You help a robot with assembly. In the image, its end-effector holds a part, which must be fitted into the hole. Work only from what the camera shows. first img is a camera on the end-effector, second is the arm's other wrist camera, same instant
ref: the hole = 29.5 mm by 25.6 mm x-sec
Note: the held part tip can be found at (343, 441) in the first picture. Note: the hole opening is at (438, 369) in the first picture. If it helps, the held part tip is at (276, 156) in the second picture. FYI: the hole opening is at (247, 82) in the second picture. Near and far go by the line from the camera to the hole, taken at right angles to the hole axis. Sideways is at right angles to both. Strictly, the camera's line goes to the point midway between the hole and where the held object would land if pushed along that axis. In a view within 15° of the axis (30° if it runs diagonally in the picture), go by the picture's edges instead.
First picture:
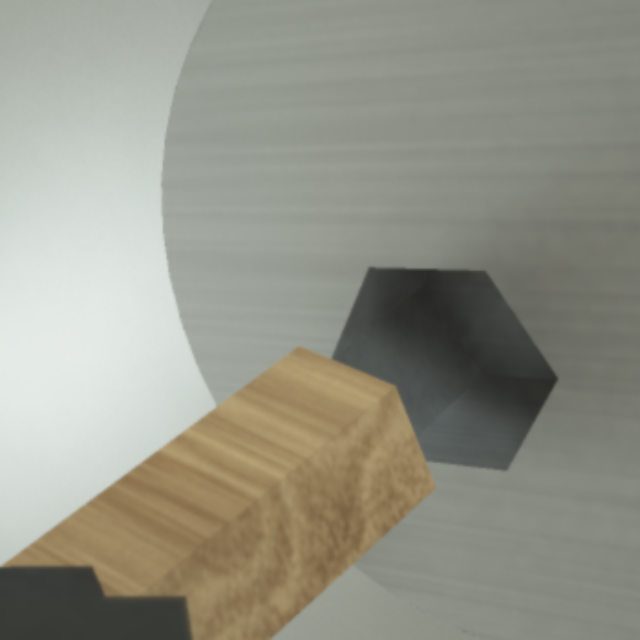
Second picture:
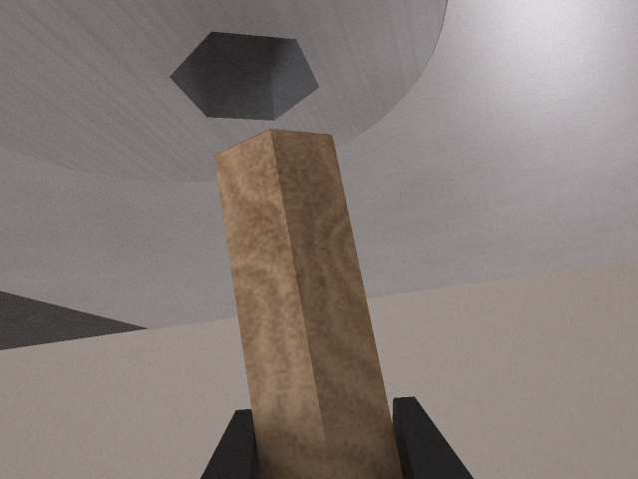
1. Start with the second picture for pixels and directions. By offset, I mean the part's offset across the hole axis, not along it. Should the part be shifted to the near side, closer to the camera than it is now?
Yes
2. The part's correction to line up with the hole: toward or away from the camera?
Toward
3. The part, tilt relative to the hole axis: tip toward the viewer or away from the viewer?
toward
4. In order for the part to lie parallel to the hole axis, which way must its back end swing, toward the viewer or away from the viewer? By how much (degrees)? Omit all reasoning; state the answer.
5° toward
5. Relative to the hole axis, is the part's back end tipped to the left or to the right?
right
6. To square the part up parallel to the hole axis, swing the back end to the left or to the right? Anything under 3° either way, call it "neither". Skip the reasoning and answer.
left
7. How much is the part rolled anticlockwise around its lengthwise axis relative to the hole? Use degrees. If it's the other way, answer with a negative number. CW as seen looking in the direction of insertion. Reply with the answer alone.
-16
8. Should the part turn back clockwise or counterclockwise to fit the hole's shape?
counterclockwise
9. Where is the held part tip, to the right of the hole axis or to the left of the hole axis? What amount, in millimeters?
4.6 mm right
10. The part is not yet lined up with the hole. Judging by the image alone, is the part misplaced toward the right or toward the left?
Toward the right
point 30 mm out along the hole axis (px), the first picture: (311, 484)
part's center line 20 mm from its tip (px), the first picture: (237, 529)
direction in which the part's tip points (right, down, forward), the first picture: [0.68, -0.47, 0.56]
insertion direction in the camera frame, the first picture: [0.61, -0.44, 0.66]
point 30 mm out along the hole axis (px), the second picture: (256, 223)
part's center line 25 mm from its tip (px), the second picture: (298, 280)
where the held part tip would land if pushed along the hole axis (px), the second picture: (270, 92)
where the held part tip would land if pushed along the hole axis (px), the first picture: (402, 388)
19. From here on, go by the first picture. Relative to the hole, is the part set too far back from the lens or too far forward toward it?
Too far back from the lens, 5.8 mm.
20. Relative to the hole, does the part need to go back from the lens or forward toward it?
Forward toward the lens, 5.8 mm.
